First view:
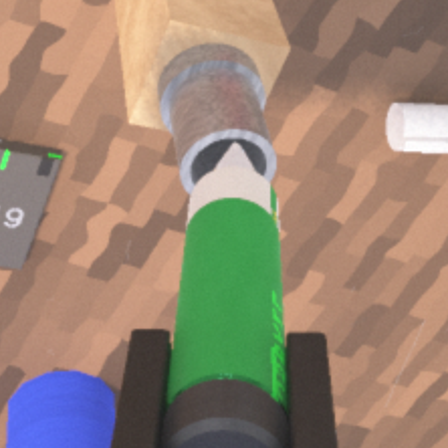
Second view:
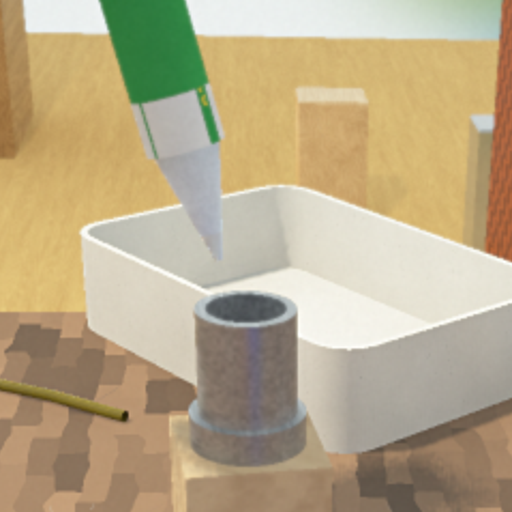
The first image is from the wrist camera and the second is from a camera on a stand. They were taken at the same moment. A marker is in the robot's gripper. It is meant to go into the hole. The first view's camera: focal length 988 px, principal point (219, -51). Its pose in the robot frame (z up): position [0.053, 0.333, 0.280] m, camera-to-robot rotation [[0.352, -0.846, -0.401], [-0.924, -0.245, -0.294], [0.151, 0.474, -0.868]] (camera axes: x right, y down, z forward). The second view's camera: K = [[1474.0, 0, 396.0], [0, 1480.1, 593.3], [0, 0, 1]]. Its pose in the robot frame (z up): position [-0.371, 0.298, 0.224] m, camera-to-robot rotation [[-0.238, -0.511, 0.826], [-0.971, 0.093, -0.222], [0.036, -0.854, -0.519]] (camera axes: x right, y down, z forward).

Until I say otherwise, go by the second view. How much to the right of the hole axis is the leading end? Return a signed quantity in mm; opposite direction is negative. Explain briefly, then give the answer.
Leading end at (219, 259), hole at (246, 308)
Gap along the axis ≈ 6.9 mm
Pushed straight in, it lands at (220, 290)
Its miss has a component of 25.4 px to the left
Scale that way ≈ 4.7 px/mm
Offset = 25.4 / 4.7 = 5.4 mm
Answer: -5.4

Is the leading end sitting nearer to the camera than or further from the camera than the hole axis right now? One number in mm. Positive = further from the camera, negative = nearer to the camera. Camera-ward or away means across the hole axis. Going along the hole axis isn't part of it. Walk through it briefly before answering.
The second view: leading end at (219, 259), hole at (246, 308)
The first view: leading end at (235, 146), hole at (228, 168)
Let g be the gap along the axis, d the offset away from the second view's camera, and s the offset to the right in the second view
s ≈ -5.4 mm
In the second view it looks 10.1 mm out along the axis: 0.94 g + 0.35 d = 10.1
In the first view it looks -4.1 mm out along the axis: 0.67 g - 0.58 d + 0.47 s = -4.1
Solving: g = 6.8 mm, d = 10.6 mm
Answer: +10.6

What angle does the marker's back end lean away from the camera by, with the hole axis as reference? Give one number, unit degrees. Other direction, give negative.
+6
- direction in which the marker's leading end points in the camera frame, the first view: [0.03, -0.28, 0.96]
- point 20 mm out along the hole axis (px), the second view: (244, 214)
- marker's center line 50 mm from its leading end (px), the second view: (147, 16)
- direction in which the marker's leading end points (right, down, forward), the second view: [0.24, 0.87, 0.44]
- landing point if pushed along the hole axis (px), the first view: (230, 125)

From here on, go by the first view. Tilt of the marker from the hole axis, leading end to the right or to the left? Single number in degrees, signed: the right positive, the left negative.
+8

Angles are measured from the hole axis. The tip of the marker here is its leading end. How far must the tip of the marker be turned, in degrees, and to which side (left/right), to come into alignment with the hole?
8 degrees, left

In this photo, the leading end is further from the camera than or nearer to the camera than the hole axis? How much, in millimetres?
nearer, 11.6 mm

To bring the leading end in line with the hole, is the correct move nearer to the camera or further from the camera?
further
